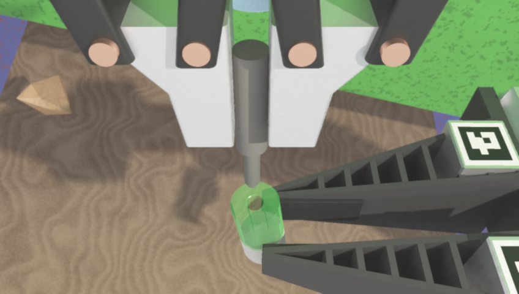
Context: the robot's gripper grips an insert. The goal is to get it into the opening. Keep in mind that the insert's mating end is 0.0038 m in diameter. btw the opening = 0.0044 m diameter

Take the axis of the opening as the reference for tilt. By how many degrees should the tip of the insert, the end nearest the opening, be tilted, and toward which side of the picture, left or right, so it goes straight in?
8° to the right

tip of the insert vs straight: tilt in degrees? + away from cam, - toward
-5°

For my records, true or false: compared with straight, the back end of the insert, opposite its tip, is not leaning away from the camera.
False

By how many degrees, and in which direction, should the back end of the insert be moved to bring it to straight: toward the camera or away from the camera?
5°, toward the camera

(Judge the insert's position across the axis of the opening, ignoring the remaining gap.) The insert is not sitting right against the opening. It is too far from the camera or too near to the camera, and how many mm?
Too far from the camera, by 2.0 mm.

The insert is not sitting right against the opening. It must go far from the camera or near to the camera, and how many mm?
Near to the camera, by 2.0 mm.

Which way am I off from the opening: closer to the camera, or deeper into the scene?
Deeper into the scene.
